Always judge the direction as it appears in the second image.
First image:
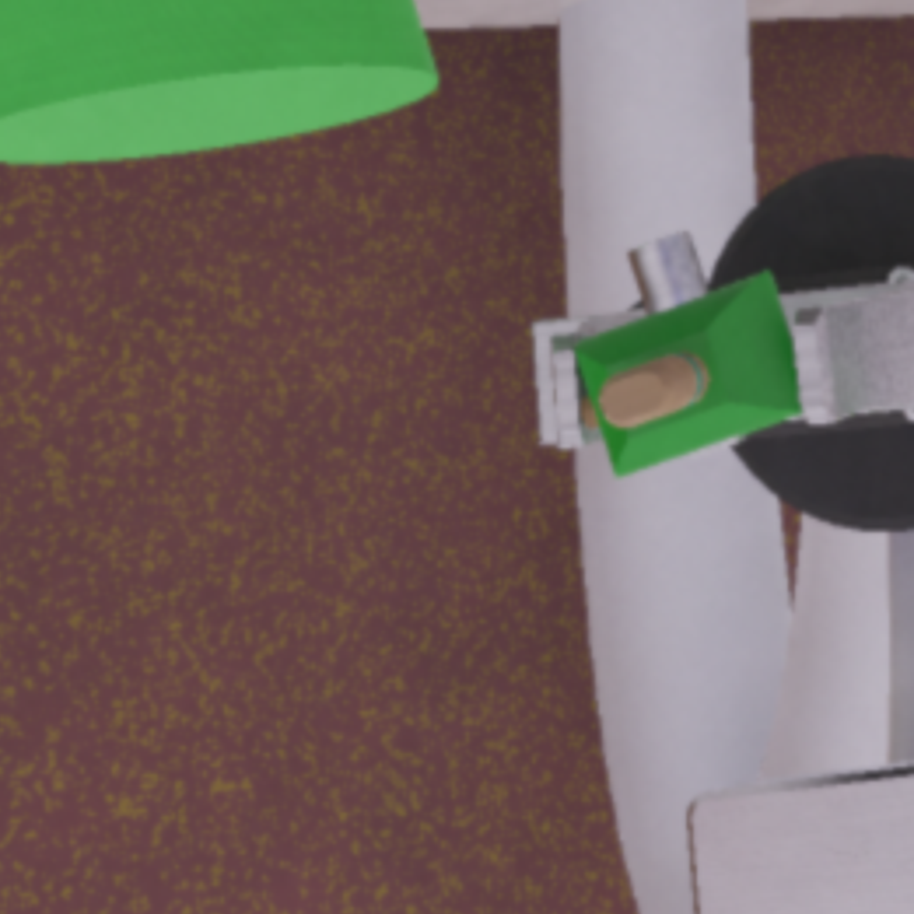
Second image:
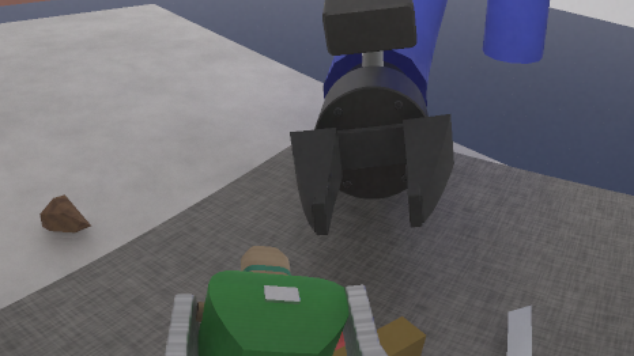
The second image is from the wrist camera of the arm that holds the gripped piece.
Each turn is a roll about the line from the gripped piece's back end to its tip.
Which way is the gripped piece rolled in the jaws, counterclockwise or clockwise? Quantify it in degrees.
Clockwise, 13 degrees
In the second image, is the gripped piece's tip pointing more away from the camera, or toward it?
Away
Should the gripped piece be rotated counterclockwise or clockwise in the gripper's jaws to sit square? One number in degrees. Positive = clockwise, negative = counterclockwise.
-13
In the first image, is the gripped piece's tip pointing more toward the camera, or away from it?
Toward
